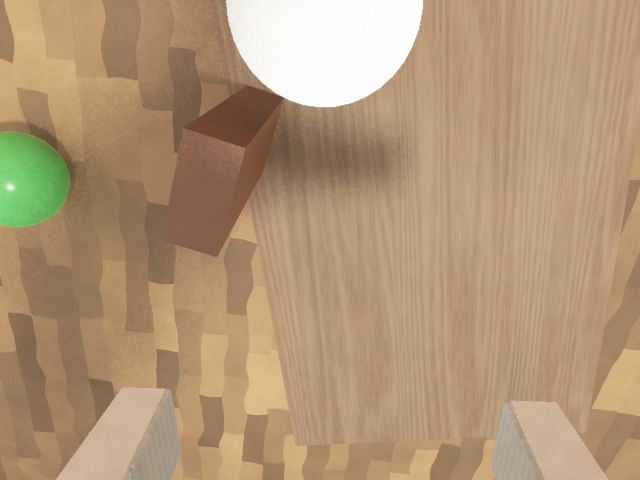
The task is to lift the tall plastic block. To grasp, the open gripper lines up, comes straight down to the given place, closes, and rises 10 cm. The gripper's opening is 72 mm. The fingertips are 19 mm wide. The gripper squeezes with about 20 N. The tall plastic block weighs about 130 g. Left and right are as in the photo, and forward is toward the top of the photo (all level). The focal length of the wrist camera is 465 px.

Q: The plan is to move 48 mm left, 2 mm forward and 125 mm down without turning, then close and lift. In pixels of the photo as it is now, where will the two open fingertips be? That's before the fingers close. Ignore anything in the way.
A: (160, 208) and (312, 211)

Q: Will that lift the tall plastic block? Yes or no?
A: Yes
